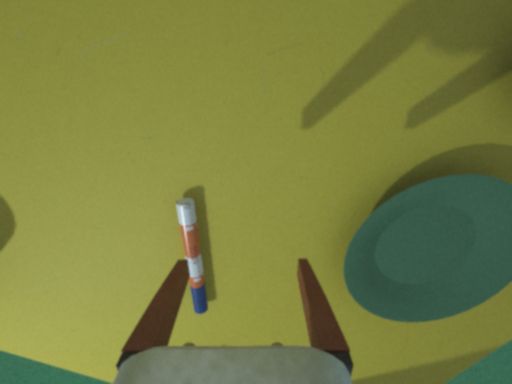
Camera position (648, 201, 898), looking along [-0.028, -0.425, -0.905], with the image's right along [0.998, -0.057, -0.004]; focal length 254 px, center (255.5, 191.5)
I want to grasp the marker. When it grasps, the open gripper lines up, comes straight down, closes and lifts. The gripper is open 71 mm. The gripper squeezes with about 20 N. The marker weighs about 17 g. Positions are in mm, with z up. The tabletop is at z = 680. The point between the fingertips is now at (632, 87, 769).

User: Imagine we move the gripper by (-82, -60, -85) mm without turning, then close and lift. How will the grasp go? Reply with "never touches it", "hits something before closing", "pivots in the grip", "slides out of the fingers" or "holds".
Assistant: holds

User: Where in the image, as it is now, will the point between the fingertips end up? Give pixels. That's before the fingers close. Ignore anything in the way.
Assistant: (174, 259)

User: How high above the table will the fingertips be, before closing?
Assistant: 4 mm

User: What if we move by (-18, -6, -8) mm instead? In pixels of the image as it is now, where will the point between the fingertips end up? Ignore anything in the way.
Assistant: (218, 266)

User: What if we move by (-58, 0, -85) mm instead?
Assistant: (188, 207)

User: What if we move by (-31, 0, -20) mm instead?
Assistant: (202, 249)

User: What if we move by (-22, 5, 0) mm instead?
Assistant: (209, 261)
